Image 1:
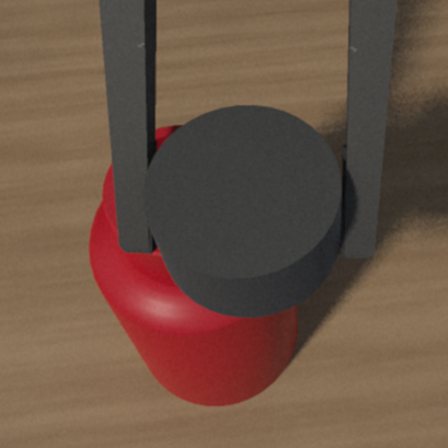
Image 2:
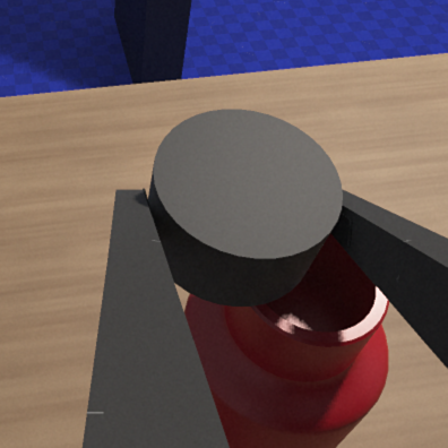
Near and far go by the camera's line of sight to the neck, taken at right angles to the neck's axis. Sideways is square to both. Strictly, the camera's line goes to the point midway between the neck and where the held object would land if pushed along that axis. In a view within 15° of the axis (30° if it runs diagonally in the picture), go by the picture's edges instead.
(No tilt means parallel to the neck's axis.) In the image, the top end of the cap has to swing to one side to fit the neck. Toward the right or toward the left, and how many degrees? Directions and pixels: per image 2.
Toward the left, 3°
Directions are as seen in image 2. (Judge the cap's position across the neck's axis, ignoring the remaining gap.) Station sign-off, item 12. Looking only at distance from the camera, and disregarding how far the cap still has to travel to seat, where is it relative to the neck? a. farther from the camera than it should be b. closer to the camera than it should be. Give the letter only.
a
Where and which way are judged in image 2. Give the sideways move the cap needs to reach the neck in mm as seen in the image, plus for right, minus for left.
+22 mm
